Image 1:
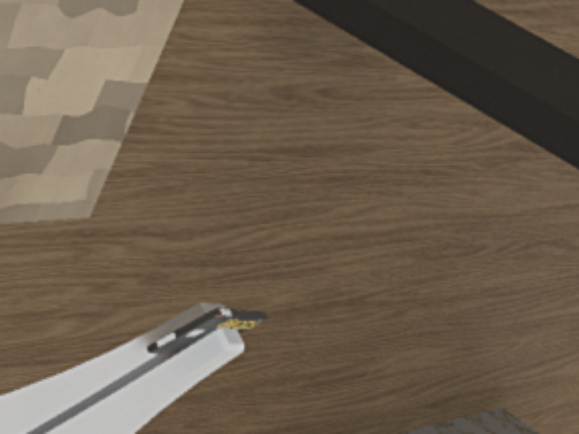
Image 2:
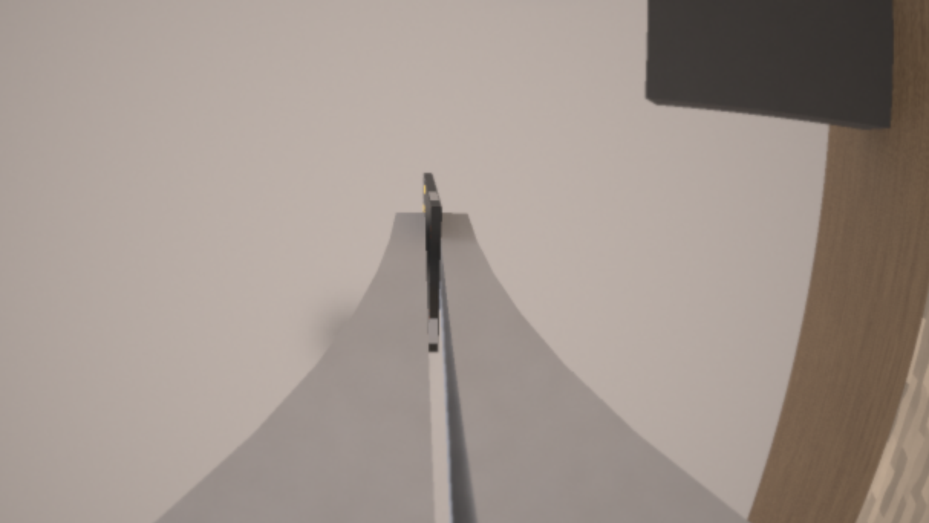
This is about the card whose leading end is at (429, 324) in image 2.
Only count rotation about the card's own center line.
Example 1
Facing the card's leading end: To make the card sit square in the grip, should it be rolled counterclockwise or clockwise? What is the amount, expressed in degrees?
3° counterclockwise
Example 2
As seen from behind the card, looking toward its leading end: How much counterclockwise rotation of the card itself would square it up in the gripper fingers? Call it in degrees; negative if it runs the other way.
-3
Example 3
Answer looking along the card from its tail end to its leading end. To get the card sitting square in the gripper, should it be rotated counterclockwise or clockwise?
clockwise
